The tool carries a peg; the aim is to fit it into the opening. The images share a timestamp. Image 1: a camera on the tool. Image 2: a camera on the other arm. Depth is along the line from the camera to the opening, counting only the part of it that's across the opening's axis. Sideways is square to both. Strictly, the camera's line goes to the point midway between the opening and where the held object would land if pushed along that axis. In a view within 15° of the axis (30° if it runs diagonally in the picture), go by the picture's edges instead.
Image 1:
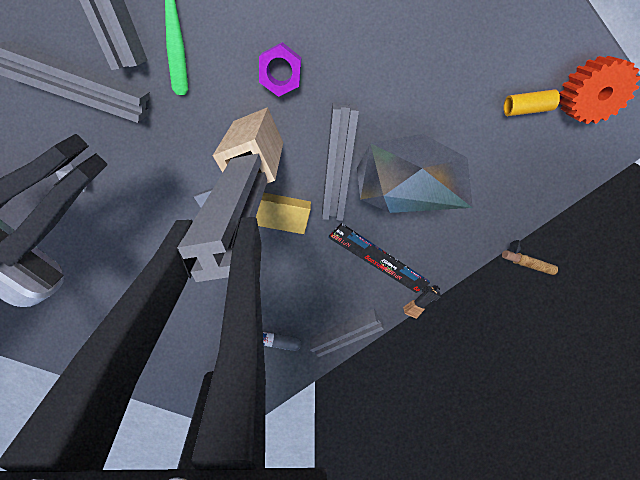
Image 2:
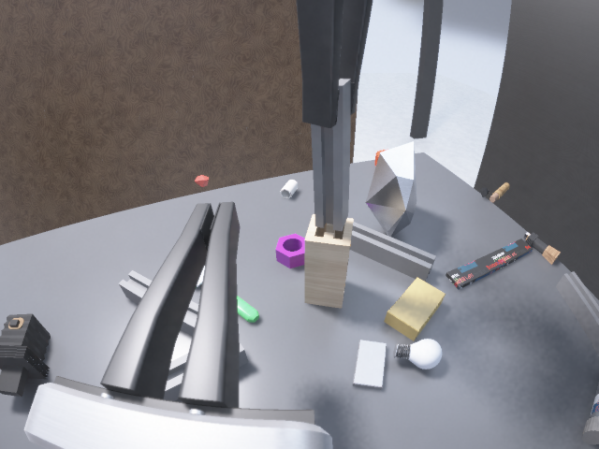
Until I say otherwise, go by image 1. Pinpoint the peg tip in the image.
(249, 169)

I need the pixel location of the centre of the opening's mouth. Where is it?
(244, 168)

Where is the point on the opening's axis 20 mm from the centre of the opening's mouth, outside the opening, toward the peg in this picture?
(239, 180)

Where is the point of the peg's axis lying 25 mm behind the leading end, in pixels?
(242, 184)

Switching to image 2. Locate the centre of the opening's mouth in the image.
(330, 229)

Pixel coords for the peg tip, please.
(332, 221)

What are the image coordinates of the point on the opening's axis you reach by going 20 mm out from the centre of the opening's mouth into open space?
(331, 208)

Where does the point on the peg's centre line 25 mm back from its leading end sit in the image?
(332, 194)

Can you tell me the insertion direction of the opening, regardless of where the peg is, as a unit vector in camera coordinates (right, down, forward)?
[0.01, 0.79, 0.62]

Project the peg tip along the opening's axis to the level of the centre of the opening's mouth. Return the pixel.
(331, 225)

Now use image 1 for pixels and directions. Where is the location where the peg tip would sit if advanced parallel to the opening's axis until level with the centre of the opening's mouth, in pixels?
(250, 167)

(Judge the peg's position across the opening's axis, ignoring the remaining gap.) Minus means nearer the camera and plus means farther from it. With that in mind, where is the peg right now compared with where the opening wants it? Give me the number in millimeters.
-2.9 mm

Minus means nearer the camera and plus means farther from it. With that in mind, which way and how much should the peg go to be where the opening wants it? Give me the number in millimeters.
+2.9 mm

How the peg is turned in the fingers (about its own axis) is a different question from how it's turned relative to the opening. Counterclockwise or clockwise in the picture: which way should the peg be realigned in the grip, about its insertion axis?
clockwise

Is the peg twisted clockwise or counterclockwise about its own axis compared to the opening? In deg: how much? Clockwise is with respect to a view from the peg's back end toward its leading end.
9° clockwise

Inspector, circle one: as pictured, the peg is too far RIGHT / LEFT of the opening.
Right

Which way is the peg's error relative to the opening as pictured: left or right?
Right

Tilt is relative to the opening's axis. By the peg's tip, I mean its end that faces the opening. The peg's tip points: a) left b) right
b

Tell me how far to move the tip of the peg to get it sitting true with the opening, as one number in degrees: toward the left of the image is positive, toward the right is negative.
2°

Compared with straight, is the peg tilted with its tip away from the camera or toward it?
It's tilted with its tip away from the camera.

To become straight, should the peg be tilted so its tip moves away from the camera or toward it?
It should be tilted so its tip moves toward the camera.
